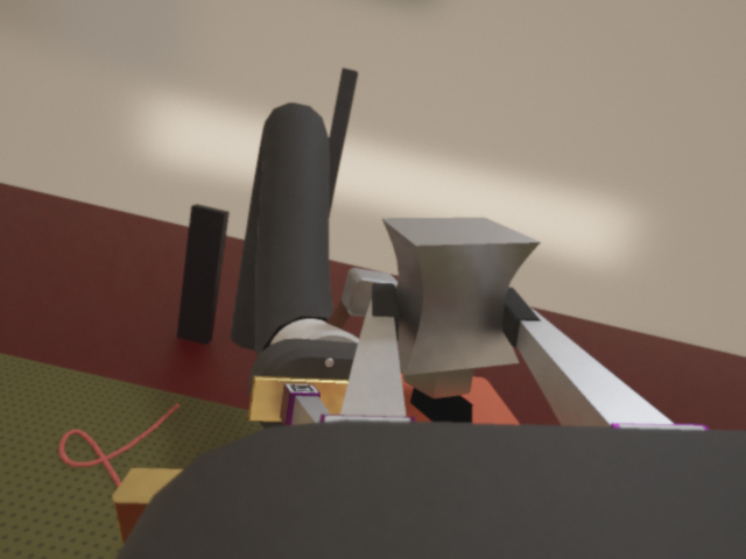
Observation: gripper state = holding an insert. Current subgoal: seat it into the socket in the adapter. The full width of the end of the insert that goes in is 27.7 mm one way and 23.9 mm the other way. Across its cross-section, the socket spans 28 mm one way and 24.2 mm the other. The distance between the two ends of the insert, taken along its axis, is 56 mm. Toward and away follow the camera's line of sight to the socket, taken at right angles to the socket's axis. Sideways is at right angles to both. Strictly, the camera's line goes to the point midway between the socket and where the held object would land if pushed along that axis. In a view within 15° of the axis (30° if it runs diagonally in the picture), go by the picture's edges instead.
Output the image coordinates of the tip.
(438, 378)
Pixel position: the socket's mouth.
(442, 403)
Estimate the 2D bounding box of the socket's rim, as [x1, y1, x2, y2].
[410, 381, 472, 427]
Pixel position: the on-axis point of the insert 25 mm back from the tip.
(445, 316)
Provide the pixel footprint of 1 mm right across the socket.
2.7
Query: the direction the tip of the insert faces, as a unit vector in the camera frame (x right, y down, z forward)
[-0.05, 0.94, 0.34]
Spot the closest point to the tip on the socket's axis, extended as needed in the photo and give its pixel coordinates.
(452, 382)
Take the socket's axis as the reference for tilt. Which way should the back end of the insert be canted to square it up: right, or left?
It should be canted right.
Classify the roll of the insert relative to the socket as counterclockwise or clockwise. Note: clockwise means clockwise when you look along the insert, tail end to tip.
Clockwise
